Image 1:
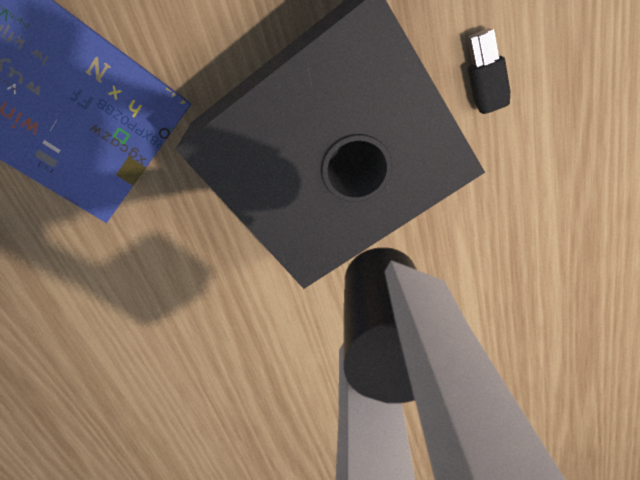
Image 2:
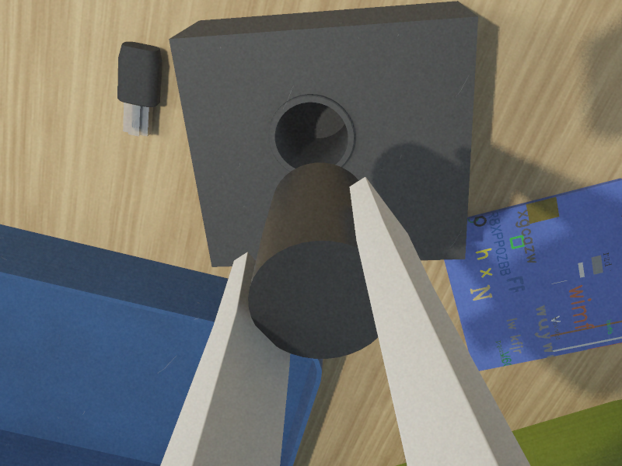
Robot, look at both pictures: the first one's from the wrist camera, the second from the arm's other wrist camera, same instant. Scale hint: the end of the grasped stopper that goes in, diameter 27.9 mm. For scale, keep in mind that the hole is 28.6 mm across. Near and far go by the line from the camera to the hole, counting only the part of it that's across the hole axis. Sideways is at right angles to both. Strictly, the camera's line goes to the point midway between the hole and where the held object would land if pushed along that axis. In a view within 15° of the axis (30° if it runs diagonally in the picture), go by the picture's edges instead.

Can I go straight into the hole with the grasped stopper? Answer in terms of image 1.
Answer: No. Tilt the grasped stopper's rear end 4.1° right, pivoting on its tip. Shift the grasped stopper 6 mm right and 9 mm closer to the camera. Then slide it straight in.
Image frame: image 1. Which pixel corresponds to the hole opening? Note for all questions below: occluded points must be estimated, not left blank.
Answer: (357, 169)
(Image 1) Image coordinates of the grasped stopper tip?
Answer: (380, 278)
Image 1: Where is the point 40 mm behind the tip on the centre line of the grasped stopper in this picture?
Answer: (396, 359)
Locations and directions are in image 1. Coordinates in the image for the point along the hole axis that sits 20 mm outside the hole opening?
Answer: (363, 186)
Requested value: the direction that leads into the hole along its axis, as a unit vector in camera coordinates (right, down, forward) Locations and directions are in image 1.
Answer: [-0.07, -0.48, 0.87]
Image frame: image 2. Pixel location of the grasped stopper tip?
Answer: (319, 206)
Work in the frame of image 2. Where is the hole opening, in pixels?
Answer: (311, 138)
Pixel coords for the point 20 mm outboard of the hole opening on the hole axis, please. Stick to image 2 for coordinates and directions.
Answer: (307, 156)
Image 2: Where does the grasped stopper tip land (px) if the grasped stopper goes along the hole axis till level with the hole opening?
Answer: (331, 119)
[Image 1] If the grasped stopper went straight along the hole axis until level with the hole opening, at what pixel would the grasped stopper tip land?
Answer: (351, 190)
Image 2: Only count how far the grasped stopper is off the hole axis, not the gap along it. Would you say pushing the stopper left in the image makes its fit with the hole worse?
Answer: No
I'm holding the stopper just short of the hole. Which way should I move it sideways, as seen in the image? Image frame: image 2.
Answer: Left.
